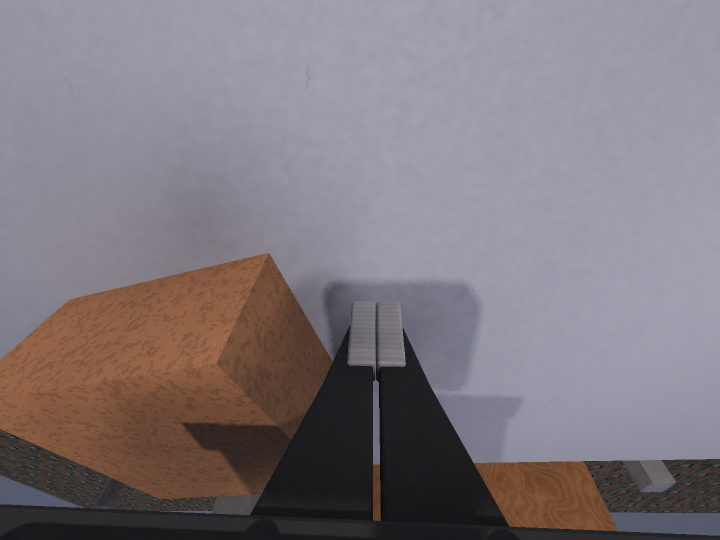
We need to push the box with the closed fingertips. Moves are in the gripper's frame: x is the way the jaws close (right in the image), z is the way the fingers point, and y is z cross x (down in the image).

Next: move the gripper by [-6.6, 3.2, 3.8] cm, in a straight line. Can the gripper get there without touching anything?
No

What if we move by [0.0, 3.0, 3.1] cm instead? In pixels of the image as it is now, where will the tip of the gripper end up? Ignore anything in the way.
[373, 307]

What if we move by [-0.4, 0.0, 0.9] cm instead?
[361, 290]

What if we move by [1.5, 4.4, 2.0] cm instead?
[408, 347]
